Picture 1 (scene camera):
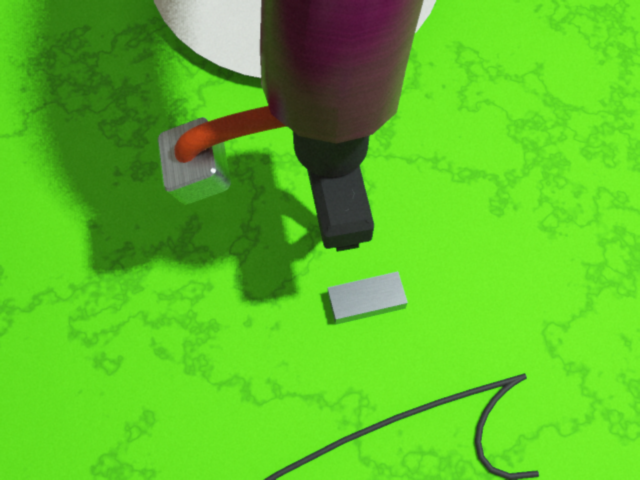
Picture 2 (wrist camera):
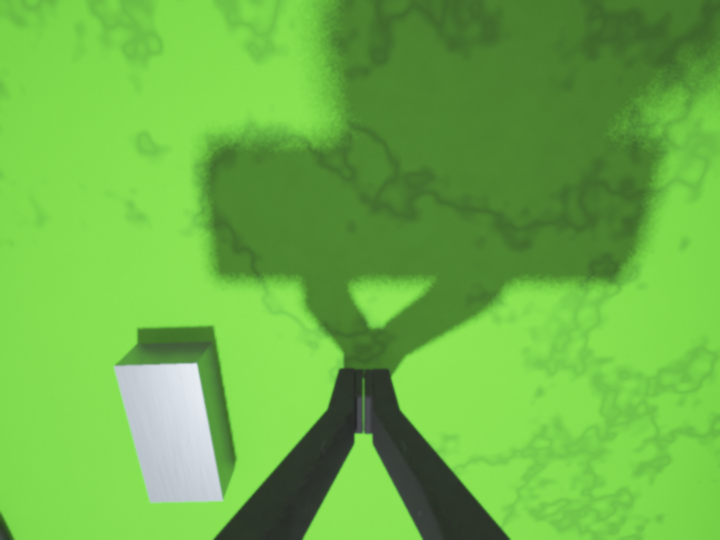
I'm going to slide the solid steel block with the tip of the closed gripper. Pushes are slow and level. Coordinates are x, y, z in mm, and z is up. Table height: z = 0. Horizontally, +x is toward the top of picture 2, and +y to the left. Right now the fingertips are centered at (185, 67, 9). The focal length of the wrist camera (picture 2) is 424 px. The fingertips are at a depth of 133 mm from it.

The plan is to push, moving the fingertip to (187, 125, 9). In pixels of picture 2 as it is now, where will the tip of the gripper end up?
(178, 380)

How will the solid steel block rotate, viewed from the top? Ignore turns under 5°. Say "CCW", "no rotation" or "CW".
CCW
